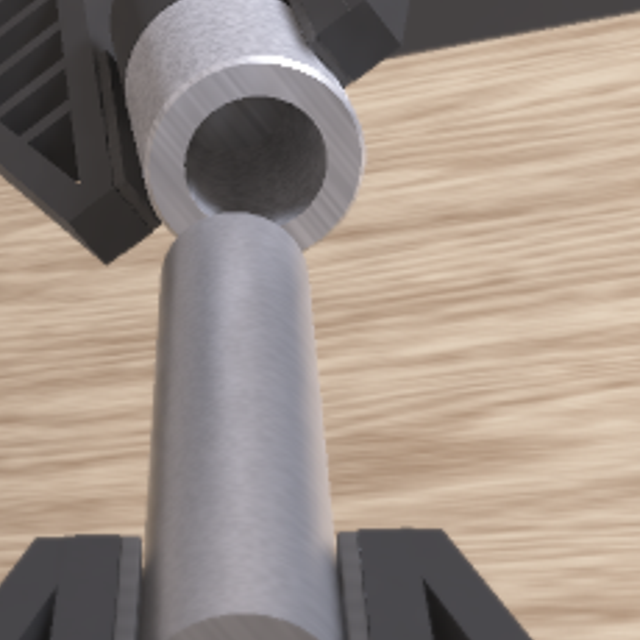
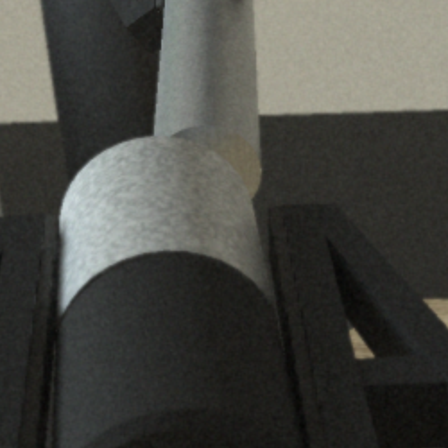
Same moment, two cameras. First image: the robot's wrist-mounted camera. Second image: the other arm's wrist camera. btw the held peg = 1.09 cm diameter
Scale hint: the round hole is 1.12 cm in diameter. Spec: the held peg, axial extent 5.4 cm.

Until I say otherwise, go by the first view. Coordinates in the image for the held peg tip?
[234, 281]
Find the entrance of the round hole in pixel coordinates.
[256, 164]
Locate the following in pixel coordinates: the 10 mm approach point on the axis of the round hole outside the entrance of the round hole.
[273, 212]
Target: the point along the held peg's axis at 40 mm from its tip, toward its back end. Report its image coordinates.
[239, 563]
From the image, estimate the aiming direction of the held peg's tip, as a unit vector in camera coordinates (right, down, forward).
[-0.03, -0.37, 0.93]
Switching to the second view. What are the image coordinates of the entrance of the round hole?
[156, 220]
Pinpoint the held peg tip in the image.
[205, 173]
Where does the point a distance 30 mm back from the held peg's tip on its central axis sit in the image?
[208, 34]
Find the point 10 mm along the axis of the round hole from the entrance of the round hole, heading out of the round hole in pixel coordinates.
[152, 168]
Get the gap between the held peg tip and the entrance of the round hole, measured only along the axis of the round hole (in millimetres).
11.7 mm
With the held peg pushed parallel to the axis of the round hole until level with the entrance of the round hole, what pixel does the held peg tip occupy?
[215, 234]
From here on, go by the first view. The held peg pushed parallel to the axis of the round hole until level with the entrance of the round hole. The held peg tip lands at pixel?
[216, 221]
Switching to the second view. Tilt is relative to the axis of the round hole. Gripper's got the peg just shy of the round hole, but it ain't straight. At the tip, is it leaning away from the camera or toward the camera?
Away
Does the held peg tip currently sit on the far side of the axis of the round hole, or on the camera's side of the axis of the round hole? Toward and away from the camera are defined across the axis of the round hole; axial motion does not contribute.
Far side
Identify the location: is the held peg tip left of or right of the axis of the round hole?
Right
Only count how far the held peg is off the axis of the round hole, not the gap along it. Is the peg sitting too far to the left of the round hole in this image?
No
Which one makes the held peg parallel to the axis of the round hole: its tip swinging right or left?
Right
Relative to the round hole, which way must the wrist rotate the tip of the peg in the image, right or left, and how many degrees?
Right, 5 degrees
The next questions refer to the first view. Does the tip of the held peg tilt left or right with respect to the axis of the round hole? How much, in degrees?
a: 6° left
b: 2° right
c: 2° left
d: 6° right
d
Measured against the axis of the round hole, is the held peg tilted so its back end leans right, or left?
Left
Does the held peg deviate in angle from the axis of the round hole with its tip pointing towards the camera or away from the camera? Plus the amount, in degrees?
Away, 2°
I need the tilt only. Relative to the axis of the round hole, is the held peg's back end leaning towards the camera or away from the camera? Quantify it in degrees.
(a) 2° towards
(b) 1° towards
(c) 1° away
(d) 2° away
a
